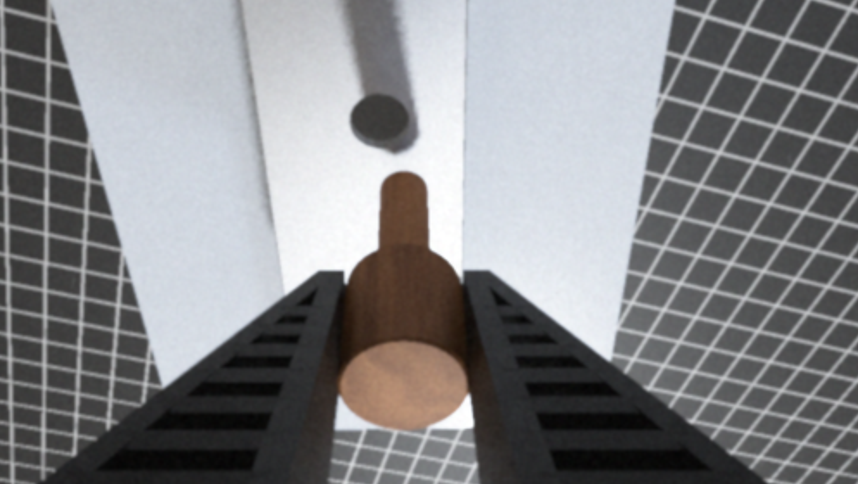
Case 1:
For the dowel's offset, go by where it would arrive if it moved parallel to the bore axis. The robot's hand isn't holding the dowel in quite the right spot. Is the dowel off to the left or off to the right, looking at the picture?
It's off to the right.
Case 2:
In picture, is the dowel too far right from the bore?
Yes
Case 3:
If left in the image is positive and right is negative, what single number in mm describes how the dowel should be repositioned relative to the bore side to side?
+5 mm
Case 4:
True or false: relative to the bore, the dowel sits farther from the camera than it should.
True
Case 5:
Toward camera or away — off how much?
11 mm away from the camera.
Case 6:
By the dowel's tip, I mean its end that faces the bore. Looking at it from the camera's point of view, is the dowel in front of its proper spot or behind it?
behind
